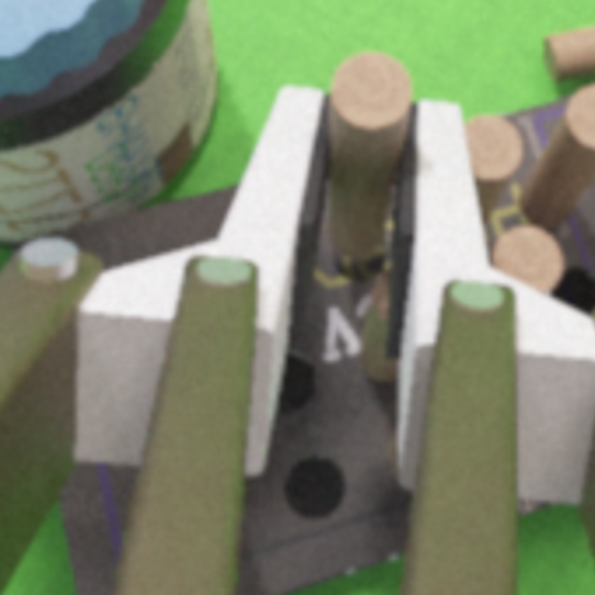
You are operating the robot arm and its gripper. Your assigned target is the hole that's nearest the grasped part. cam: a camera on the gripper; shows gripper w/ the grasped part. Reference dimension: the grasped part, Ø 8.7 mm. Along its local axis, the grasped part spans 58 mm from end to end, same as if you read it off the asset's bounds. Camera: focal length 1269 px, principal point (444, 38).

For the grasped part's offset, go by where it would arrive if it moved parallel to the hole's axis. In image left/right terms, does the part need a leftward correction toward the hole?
No
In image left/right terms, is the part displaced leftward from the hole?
Yes
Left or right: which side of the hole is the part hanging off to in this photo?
left
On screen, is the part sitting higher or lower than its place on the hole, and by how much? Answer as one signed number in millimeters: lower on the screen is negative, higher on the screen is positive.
+1.6 mm
